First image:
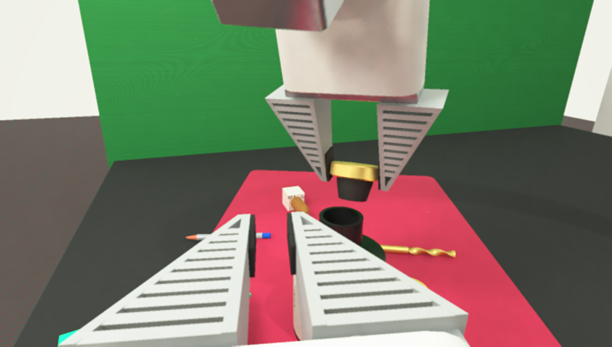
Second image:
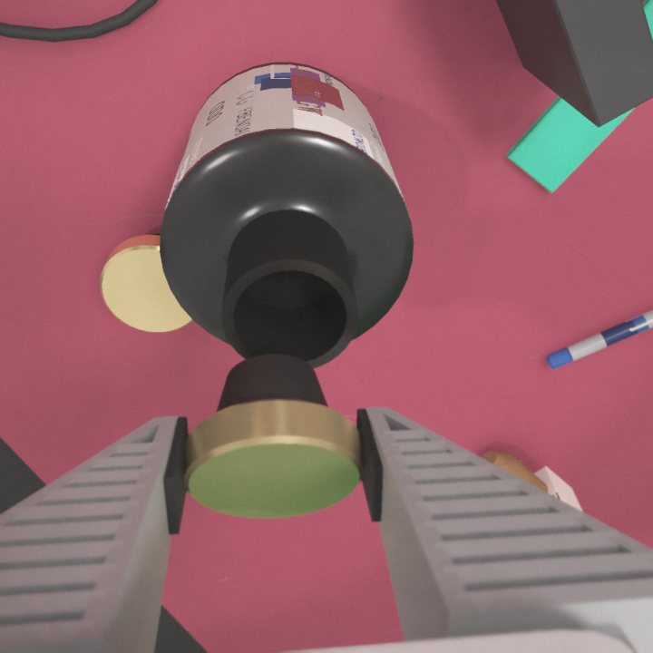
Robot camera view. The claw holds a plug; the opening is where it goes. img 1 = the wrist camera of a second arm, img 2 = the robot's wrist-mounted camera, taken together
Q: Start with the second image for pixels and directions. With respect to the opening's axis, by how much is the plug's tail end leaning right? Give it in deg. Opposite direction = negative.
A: 2
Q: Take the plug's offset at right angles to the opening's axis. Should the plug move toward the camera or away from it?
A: toward
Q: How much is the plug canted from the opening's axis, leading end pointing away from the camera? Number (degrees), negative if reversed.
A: -16
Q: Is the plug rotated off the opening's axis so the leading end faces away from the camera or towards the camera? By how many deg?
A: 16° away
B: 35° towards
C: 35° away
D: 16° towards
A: D
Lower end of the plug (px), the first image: (352, 199)
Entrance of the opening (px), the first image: (341, 216)
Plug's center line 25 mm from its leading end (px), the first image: (356, 165)
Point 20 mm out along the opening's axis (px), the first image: (342, 190)
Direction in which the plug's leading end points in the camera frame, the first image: [-0.11, 0.99, 0.08]
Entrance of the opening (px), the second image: (290, 319)
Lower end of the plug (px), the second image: (271, 380)
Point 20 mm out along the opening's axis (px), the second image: (292, 372)
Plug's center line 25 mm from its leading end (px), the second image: (275, 479)
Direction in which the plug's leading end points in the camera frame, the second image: [-0.08, -0.78, 0.62]
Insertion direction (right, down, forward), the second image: [-0.07, -0.58, 0.81]
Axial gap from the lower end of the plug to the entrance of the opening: 11 mm
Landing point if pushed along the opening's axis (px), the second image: (272, 353)
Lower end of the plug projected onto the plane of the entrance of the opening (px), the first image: (351, 211)
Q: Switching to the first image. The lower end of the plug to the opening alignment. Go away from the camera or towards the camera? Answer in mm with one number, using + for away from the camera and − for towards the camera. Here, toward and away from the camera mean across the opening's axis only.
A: -8
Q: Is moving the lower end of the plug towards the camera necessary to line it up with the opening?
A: Yes
